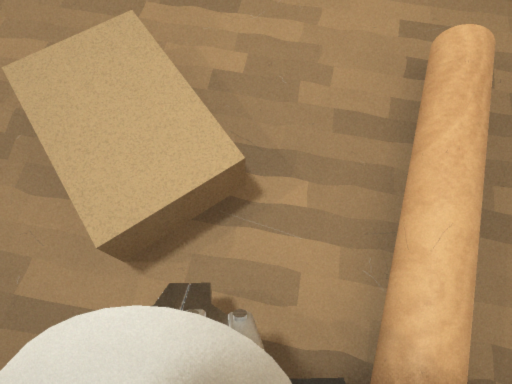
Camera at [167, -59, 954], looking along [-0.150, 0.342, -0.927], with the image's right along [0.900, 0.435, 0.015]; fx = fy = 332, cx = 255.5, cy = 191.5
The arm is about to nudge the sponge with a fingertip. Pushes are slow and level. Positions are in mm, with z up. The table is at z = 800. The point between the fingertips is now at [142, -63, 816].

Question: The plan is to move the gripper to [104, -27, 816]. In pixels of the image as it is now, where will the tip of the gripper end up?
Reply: [157, 190]

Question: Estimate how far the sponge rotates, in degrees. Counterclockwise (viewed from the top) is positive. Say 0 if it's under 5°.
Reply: 0

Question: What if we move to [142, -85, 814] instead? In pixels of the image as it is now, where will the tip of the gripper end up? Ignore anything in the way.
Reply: [163, 361]

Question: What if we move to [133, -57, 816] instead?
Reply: [177, 280]
